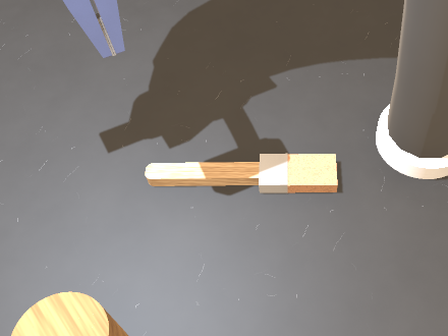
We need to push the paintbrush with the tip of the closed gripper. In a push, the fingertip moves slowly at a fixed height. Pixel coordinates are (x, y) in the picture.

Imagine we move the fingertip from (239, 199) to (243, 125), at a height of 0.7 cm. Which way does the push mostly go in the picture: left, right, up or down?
up

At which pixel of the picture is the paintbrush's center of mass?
(255, 173)

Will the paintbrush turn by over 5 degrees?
Yes.
